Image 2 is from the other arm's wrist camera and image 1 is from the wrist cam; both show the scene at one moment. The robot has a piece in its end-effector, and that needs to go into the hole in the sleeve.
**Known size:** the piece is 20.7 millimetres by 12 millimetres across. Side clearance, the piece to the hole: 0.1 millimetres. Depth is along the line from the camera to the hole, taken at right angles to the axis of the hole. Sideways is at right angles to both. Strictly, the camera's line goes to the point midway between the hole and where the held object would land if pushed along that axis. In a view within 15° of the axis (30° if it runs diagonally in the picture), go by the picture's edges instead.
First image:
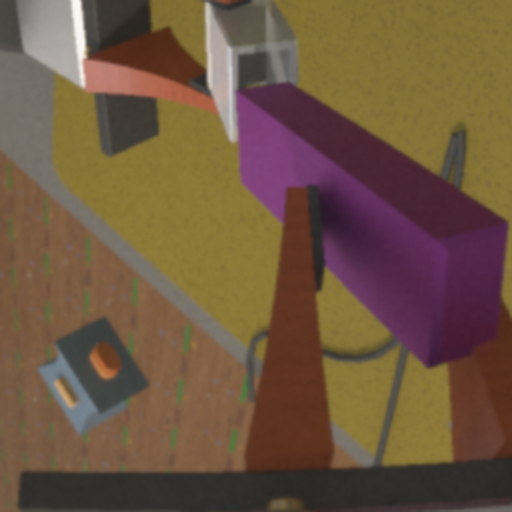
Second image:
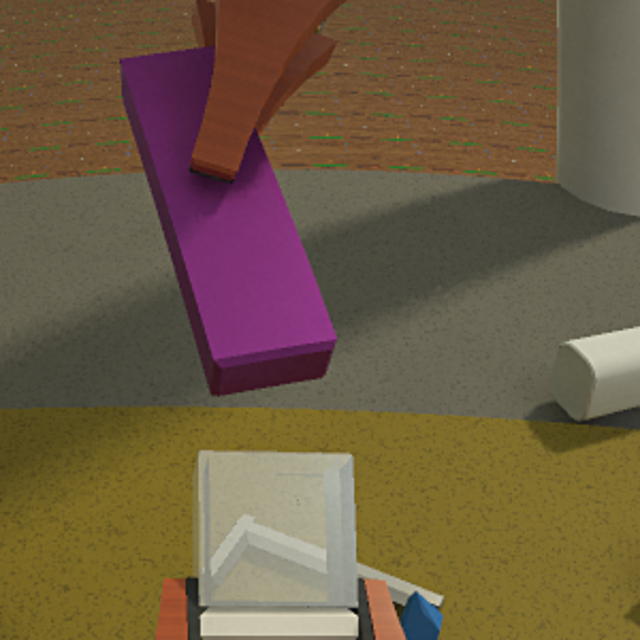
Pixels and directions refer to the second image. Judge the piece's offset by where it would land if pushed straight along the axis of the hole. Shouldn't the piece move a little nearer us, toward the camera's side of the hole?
No

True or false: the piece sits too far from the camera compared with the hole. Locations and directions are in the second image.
False

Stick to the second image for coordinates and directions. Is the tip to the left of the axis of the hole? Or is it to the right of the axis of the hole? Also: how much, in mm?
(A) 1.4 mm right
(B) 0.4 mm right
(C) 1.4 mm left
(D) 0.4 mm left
A

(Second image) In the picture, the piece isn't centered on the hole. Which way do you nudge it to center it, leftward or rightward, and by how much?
Leftward, 1.4 mm

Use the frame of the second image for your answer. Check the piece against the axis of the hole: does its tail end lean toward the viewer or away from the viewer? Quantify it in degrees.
Away, 7 deg

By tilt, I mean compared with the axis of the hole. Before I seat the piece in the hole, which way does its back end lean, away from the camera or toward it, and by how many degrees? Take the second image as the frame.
Away from the camera, by 7 degrees.

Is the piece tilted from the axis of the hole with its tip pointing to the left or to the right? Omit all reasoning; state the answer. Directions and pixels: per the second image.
Right

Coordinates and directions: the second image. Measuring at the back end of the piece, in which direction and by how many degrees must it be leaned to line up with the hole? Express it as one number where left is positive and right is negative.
-13°
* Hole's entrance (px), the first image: [264, 92]
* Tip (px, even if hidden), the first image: [262, 130]
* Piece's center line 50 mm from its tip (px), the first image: [377, 222]
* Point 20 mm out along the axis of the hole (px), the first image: [287, 138]
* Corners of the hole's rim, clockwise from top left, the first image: [237, 54], [291, 48], [289, 128], [238, 134]
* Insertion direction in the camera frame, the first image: [-0.21, -0.60, 0.77]
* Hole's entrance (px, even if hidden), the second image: [269, 464]
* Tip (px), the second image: [274, 373]
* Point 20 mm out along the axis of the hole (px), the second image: [265, 352]
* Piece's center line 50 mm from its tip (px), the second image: [201, 157]
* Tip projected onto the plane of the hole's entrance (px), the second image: [277, 457]
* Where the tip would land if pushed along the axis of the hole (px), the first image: [247, 97]

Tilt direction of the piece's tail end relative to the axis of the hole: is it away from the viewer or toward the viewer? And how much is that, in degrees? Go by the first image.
Toward, 8 deg
